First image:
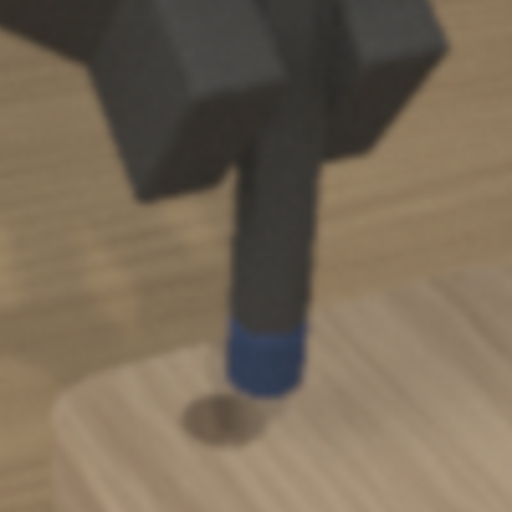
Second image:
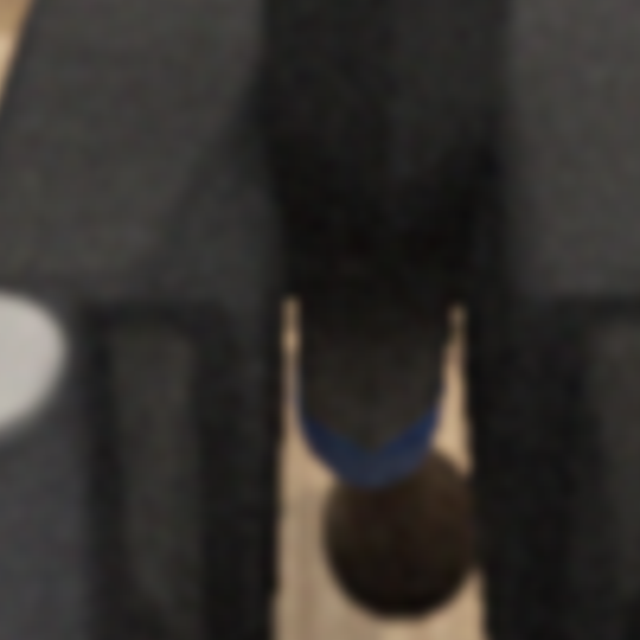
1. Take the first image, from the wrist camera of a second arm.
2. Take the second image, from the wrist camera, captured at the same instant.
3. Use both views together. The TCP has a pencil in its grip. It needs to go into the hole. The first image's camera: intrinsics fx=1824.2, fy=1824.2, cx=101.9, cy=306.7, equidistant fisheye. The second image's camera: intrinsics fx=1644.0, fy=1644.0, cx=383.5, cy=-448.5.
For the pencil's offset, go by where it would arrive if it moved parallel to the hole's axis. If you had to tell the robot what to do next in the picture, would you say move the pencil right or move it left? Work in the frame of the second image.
I'd say move it right.
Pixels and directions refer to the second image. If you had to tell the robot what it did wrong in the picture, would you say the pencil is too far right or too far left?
I'd say it's too far left.
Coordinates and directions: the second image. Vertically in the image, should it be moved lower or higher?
Lower
